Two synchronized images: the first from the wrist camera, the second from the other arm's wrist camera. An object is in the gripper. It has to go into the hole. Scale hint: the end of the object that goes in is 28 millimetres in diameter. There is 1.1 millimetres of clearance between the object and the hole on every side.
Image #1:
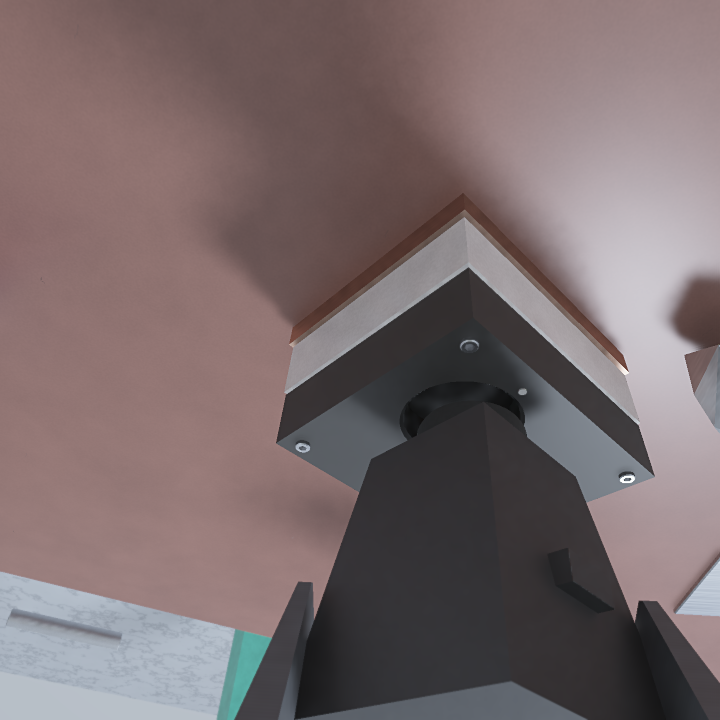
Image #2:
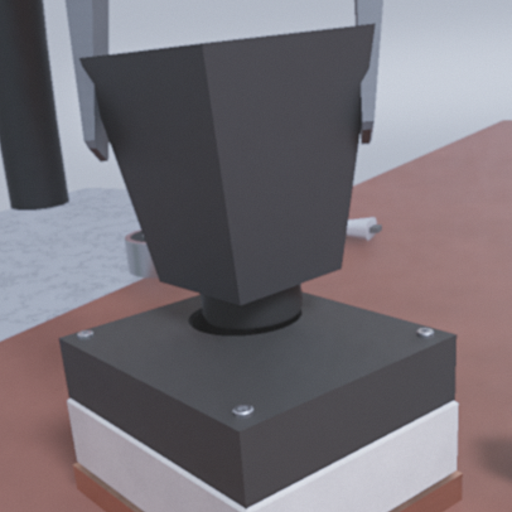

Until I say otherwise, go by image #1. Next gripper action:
Move the object 2 mm left and 3 mm towards the camera. Then slide it straight in.
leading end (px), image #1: [470, 433]
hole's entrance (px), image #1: [461, 423]
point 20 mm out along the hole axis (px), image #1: [465, 489]
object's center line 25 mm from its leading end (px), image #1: [473, 519]
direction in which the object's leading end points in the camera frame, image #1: [0.11, -0.71, 0.69]
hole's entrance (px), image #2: [245, 315]
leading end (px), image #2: [253, 311]
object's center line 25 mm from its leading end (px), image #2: [243, 224]
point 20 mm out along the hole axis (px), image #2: [239, 246]
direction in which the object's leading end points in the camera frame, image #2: [0.11, 0.93, 0.36]
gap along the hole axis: 2 mm
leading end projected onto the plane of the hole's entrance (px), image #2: [253, 317]
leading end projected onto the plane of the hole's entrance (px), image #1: [470, 428]
